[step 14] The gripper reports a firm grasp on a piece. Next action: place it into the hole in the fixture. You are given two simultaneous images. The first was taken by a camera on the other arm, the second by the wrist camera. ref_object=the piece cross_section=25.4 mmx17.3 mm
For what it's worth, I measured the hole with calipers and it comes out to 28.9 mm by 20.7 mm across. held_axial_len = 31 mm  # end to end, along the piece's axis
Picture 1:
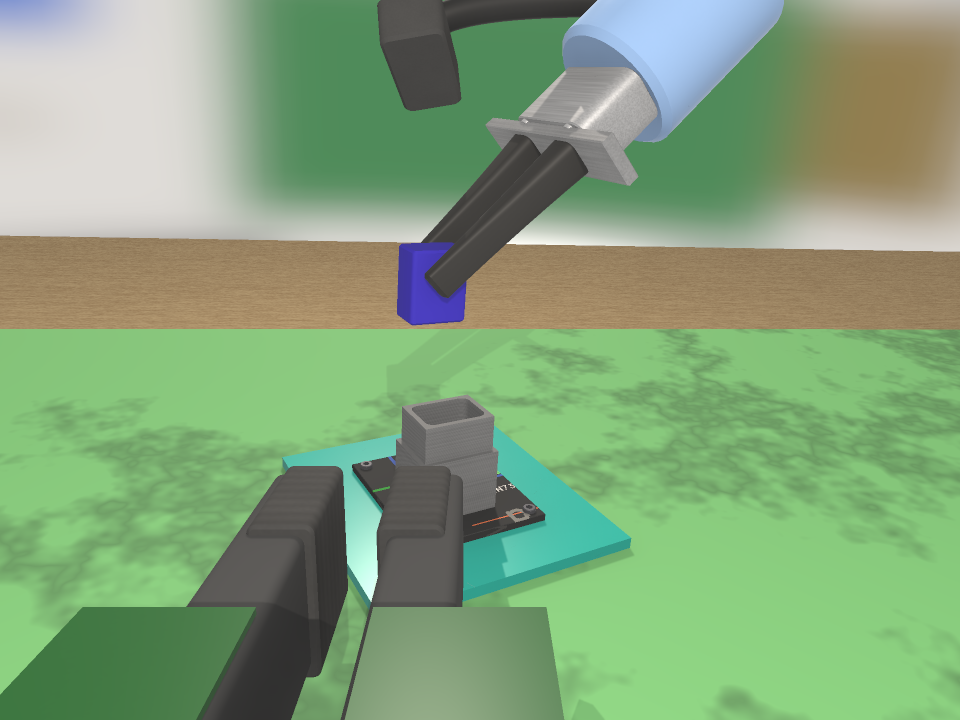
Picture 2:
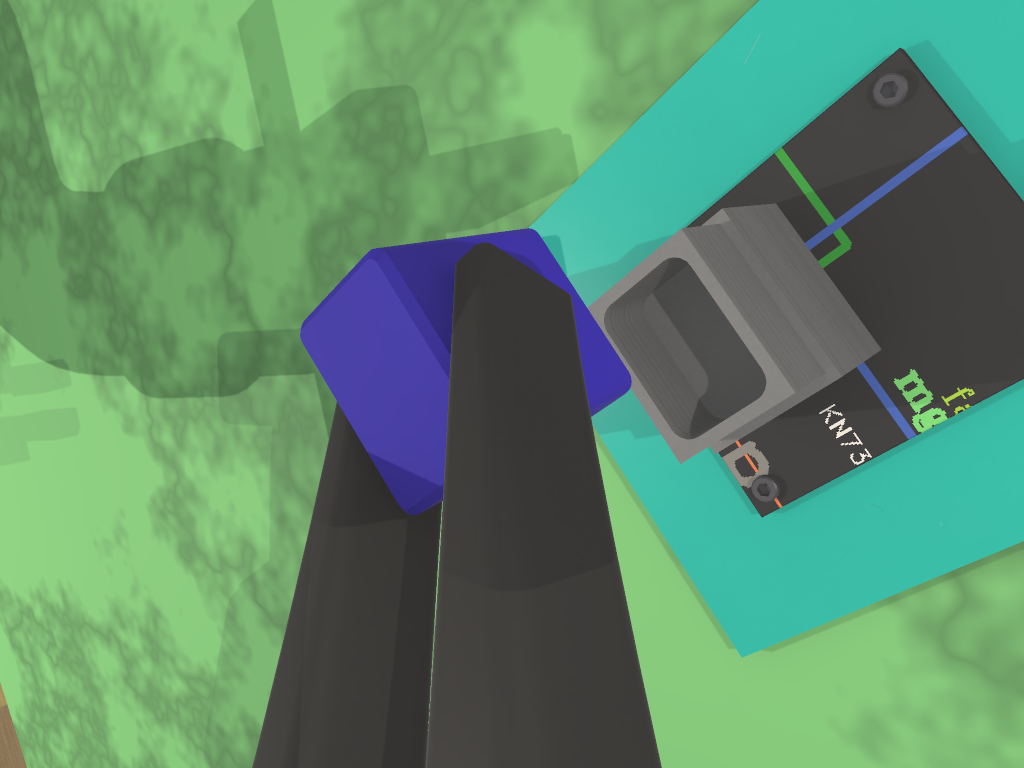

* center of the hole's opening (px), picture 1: (447, 411)
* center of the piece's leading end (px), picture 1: (430, 318)
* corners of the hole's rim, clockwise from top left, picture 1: (409, 407), (465, 397), (487, 414), (428, 426)
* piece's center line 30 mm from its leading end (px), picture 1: (433, 249)
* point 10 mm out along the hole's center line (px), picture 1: (448, 390)
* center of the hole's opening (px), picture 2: (680, 350)
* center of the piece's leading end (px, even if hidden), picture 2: (542, 336)
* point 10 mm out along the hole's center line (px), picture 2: (655, 359)
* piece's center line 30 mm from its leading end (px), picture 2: (396, 385)
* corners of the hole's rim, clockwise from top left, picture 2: (596, 316), (678, 248), (775, 388), (682, 446)
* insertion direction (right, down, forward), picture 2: [0.59, -0.20, 0.78]
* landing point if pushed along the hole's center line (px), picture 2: (679, 298)
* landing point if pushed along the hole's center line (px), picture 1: (428, 409)

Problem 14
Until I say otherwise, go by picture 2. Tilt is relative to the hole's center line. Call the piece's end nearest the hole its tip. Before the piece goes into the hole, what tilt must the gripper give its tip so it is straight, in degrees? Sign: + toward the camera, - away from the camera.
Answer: +2°

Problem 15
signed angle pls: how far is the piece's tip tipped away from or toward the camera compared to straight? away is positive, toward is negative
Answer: +2°

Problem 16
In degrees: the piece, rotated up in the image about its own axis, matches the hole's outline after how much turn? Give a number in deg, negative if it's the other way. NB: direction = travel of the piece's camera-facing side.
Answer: +1

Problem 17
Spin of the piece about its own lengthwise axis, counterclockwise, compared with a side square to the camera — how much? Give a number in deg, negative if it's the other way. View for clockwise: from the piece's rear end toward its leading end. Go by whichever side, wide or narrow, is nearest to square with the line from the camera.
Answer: +17

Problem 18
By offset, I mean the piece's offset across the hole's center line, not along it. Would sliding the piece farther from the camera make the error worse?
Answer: No

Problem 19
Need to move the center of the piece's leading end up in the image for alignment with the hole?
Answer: no

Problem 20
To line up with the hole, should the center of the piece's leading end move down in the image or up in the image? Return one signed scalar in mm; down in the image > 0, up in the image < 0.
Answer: +8.6

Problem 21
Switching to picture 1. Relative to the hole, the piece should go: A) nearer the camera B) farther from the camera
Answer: A

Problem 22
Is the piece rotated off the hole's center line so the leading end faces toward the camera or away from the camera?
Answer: toward

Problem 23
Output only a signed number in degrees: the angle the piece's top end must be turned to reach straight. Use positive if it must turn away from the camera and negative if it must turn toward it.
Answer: -2
